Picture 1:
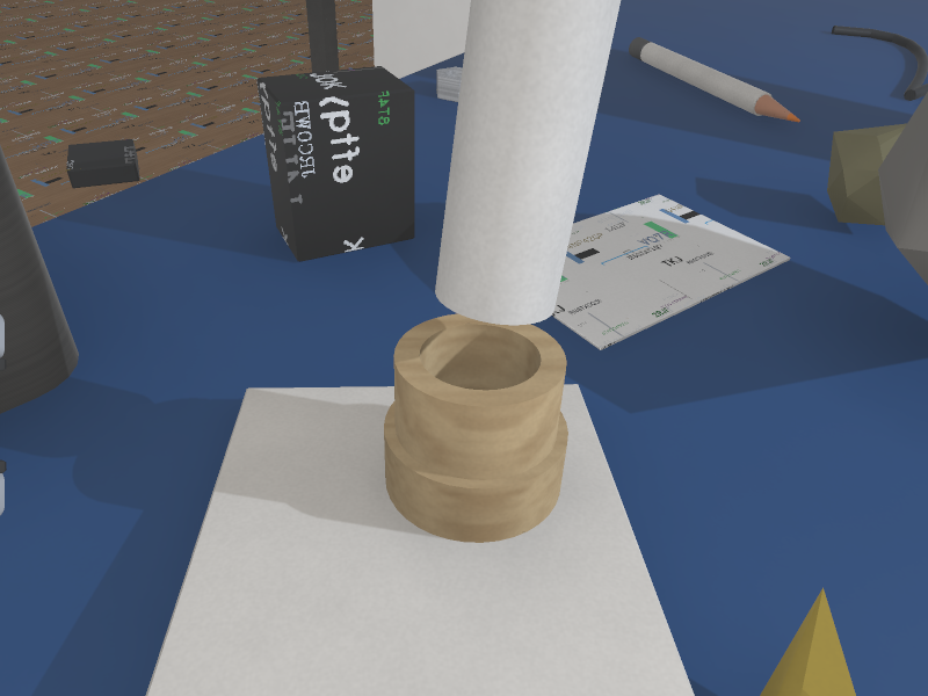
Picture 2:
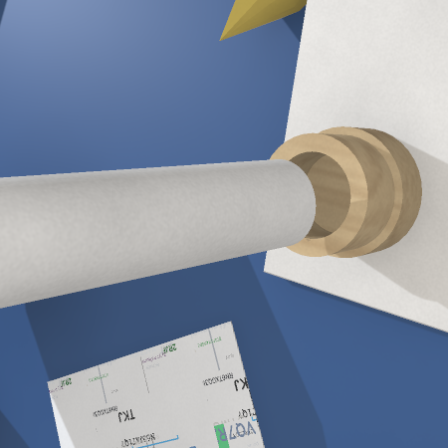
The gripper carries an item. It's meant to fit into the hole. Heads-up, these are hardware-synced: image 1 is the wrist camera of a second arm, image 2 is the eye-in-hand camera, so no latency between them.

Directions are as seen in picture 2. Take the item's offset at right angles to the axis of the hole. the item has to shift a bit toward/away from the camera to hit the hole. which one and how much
toward, 2.5 mm
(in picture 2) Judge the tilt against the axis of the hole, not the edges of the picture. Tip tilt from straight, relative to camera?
6° toward the camera.
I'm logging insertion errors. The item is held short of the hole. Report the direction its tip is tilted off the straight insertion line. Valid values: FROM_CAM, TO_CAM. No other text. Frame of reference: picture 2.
TO_CAM
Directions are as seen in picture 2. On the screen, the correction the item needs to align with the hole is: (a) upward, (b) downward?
(a) upward
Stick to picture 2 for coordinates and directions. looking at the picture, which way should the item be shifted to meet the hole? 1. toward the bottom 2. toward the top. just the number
2
